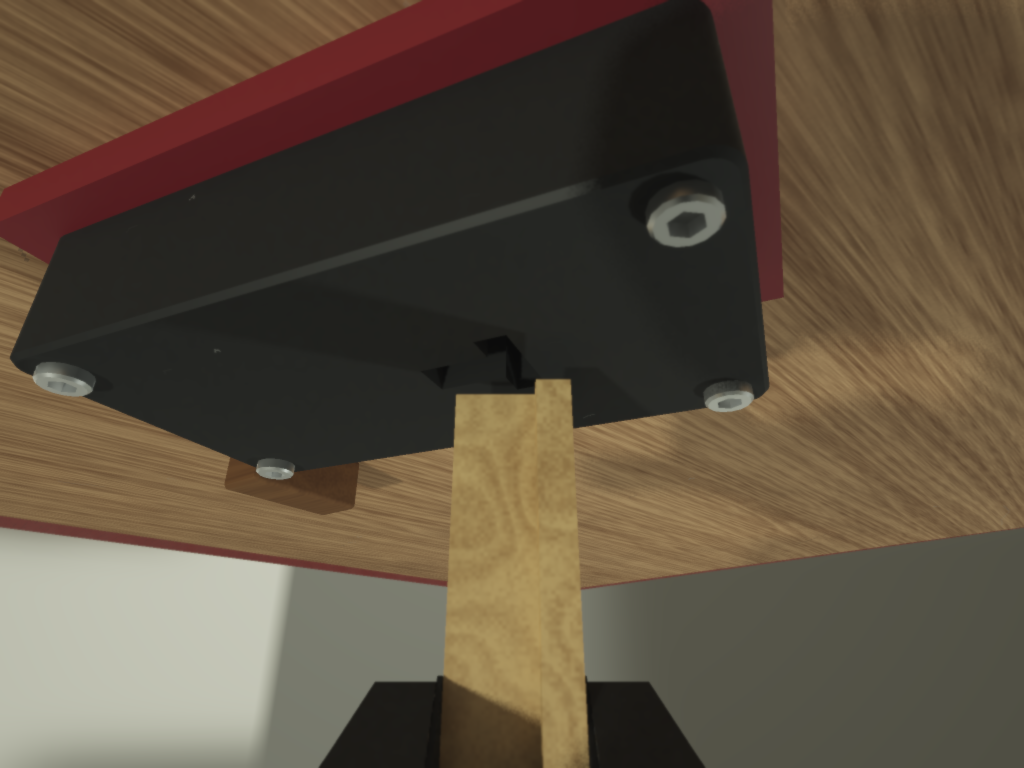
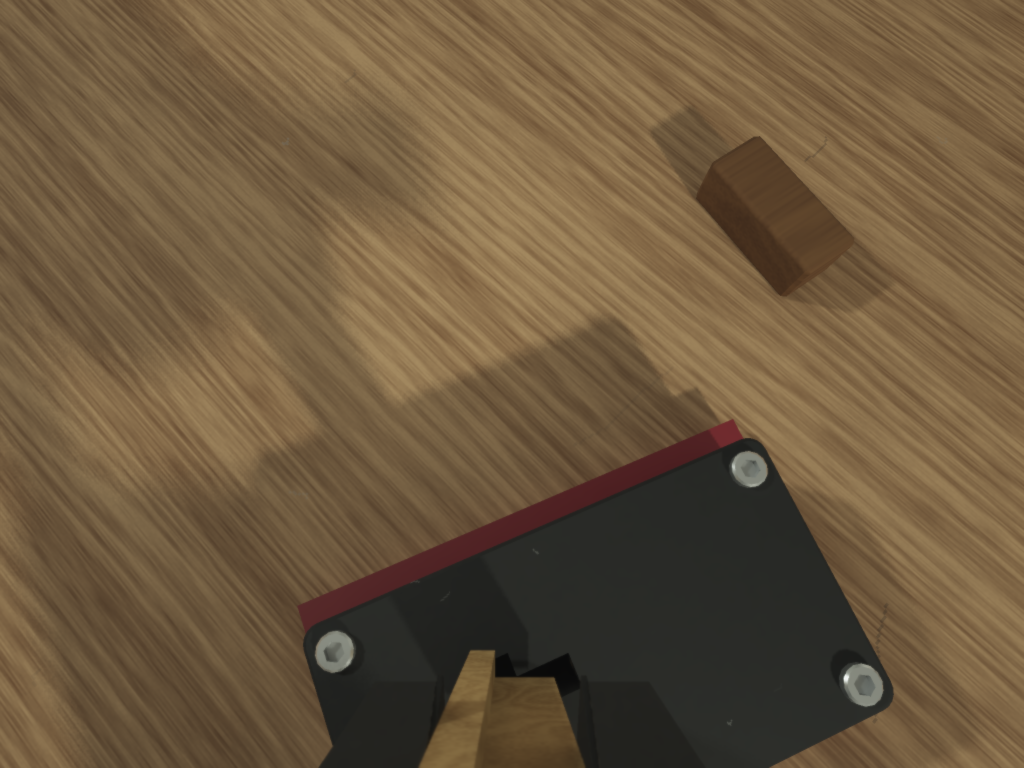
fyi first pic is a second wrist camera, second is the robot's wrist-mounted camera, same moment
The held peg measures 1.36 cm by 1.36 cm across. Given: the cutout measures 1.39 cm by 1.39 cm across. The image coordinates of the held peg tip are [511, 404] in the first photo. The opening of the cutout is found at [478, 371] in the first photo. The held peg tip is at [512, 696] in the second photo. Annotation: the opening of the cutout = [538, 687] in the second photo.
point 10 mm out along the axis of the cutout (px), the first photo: [476, 443]
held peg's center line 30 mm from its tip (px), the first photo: [511, 666]
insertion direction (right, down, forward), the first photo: [0.00, -0.89, 0.45]
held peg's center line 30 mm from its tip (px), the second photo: [512, 755]
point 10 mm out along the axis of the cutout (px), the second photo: [540, 700]
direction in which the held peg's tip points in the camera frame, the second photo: [0.00, 0.27, 0.96]
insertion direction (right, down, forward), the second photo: [0.00, 0.27, 0.96]
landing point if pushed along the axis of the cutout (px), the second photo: [512, 689]
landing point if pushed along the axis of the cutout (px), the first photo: [511, 369]

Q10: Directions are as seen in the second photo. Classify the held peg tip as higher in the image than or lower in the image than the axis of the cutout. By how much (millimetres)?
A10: lower, 0.4 mm

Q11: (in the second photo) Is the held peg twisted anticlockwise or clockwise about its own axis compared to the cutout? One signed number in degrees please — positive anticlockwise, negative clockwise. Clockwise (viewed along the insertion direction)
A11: -23
